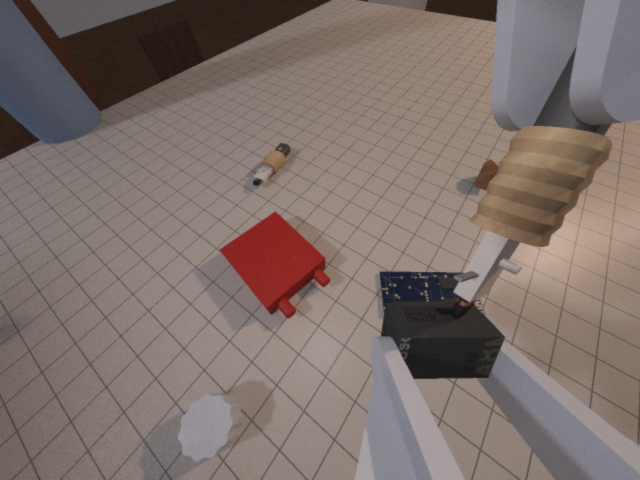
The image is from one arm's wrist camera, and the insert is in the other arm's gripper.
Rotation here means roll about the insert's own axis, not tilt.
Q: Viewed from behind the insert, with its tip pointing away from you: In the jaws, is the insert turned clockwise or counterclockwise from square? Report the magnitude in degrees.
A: counterclockwise, 31 deg
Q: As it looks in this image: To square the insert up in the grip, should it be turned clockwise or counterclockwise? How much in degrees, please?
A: clockwise, 31 deg
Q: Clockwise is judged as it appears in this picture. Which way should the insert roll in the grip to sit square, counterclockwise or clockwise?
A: clockwise
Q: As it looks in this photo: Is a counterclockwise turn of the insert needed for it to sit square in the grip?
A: no
